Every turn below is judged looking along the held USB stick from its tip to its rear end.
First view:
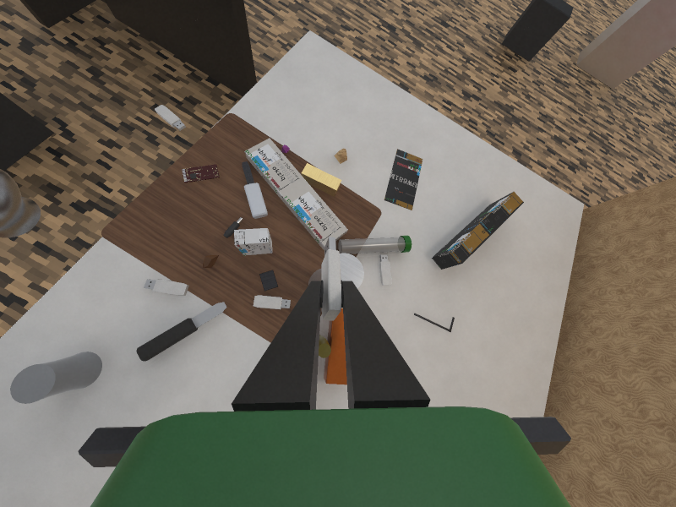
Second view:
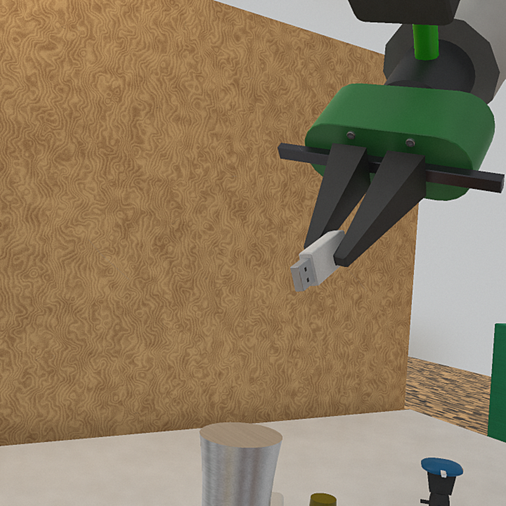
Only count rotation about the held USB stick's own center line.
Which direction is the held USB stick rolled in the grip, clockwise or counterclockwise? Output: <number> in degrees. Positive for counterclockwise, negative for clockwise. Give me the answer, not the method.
15
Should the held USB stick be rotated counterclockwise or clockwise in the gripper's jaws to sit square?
Clockwise
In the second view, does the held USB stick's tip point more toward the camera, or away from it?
Toward
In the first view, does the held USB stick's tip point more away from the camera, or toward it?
Away
